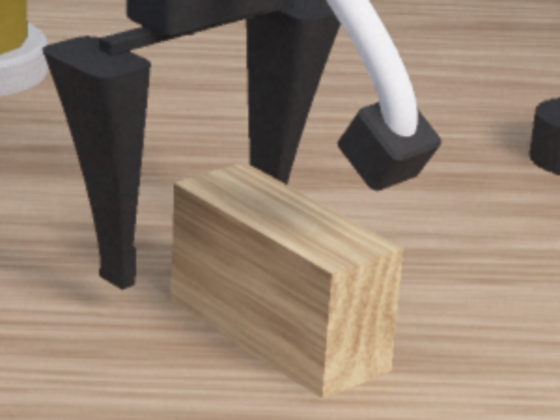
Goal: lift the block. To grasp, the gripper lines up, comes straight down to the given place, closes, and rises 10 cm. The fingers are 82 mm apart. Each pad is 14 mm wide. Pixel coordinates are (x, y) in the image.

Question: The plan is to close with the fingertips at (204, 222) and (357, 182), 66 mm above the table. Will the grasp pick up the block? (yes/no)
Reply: no
